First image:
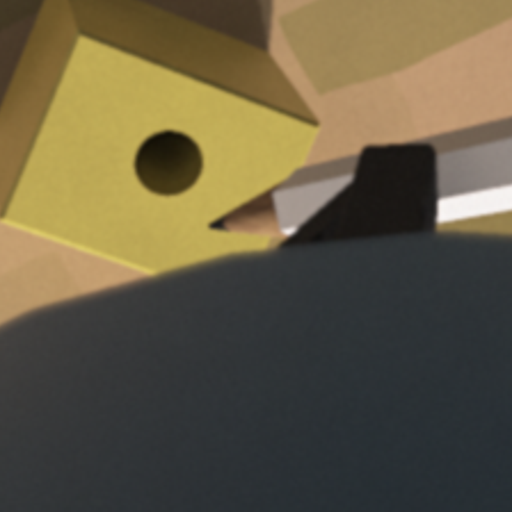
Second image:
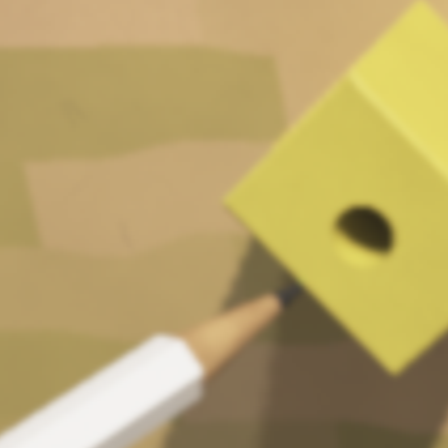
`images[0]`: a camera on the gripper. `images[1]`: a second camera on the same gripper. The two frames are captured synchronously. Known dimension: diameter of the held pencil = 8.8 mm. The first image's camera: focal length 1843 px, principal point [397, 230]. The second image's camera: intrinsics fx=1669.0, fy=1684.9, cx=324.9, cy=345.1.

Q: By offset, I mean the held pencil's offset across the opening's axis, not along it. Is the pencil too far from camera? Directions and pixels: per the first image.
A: Yes

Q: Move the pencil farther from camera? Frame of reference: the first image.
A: No

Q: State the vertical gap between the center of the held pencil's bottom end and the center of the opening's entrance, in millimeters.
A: 23 mm

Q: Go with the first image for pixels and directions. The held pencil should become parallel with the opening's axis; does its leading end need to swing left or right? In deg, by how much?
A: Right, 30 degrees

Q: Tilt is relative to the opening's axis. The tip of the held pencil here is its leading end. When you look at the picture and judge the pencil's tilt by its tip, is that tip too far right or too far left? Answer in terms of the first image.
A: The tip is too far left.

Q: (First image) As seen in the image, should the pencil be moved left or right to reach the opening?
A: Left

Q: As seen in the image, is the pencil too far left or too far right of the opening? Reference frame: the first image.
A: Too far right

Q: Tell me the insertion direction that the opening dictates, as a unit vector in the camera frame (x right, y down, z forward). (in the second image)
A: [0.27, -0.41, 0.87]

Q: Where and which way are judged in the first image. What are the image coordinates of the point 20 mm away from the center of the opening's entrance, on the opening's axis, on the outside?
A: [187, 209]

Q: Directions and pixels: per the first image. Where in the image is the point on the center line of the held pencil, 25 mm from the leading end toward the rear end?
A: [326, 201]

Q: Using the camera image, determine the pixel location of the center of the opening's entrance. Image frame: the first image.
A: [168, 163]

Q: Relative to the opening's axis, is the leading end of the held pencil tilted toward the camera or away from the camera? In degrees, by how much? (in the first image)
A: Away, 14 degrees

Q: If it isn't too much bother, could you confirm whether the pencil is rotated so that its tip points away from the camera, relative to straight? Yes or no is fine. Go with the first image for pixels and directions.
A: Yes

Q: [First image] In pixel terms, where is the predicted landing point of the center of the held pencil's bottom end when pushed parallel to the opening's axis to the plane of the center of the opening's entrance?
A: [187, 171]

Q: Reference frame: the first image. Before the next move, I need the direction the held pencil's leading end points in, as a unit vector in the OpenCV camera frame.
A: [-0.59, 0.10, 0.80]

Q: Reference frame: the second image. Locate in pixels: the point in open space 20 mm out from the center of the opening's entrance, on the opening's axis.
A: [324, 291]

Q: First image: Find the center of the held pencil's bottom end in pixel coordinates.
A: [211, 226]

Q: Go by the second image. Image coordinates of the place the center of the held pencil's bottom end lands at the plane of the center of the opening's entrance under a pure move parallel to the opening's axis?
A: [349, 221]

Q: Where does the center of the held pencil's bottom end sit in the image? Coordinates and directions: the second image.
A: [302, 285]

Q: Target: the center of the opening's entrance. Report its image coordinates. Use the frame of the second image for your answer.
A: [363, 235]

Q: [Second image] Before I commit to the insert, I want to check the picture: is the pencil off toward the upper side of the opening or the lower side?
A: It's off toward the upper side in the picture.

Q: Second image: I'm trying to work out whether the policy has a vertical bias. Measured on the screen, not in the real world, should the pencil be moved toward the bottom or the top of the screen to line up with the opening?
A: Bottom

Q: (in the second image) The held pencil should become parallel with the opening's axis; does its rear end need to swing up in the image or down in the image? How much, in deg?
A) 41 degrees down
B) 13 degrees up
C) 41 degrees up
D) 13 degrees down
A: B

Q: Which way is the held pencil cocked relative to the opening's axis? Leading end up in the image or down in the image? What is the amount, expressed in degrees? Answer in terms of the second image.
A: Up, 13 degrees
